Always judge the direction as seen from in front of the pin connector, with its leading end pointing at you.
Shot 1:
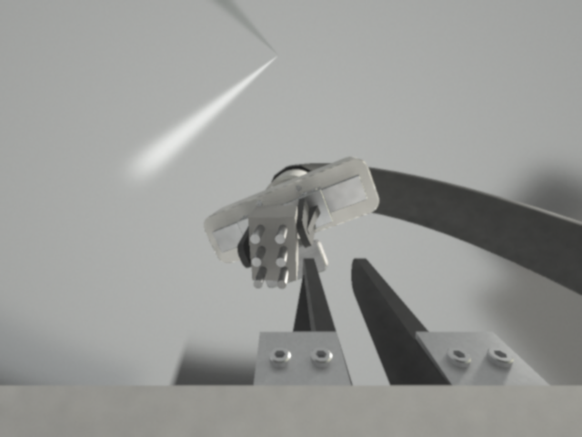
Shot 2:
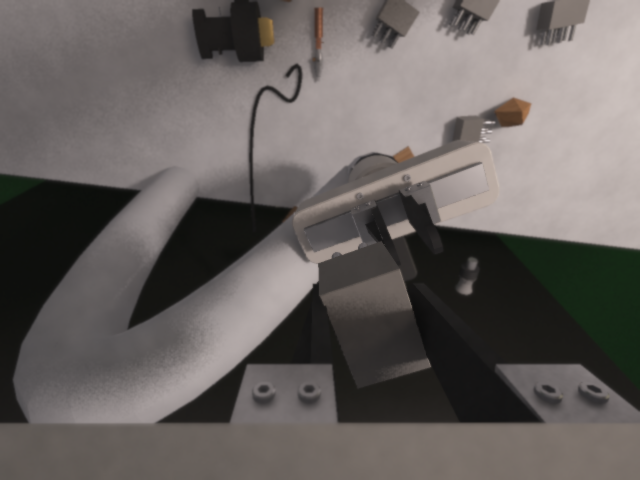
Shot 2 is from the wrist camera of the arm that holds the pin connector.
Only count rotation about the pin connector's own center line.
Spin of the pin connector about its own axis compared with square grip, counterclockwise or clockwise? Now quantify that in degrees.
clockwise, 20.9 deg

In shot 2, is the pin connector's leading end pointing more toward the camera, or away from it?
away

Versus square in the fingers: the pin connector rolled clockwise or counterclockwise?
clockwise

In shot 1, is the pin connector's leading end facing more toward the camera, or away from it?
toward
